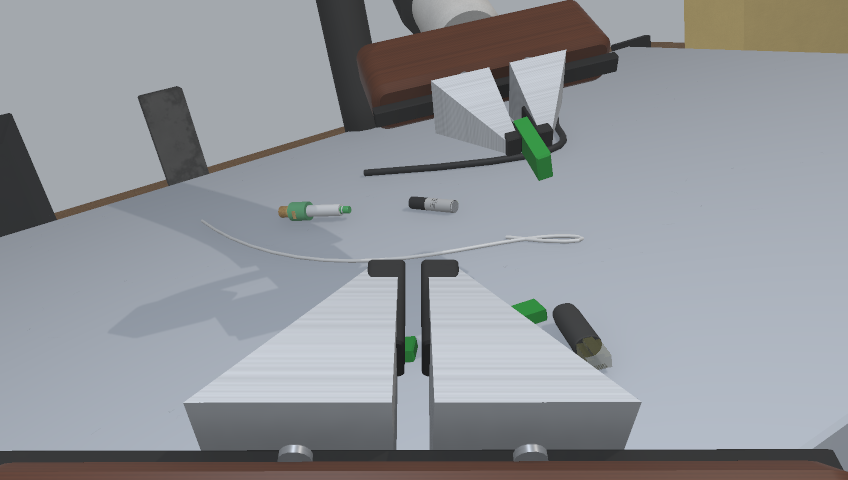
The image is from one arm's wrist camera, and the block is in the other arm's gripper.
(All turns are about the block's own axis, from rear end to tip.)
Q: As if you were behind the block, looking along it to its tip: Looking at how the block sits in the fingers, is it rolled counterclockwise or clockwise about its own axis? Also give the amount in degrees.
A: clockwise, 7.1 degrees
